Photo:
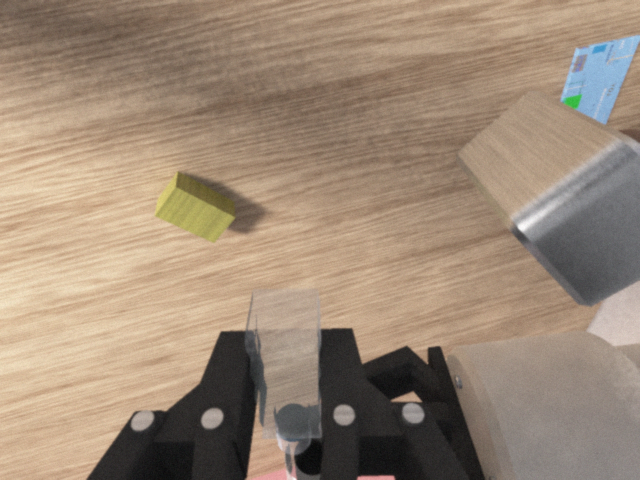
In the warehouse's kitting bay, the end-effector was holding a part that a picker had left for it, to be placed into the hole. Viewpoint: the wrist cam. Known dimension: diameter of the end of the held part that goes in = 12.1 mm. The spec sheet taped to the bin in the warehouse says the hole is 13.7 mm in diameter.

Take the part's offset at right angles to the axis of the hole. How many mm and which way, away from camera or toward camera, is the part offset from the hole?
4.3 mm away from the camera.

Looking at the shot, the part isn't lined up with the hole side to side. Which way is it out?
Left
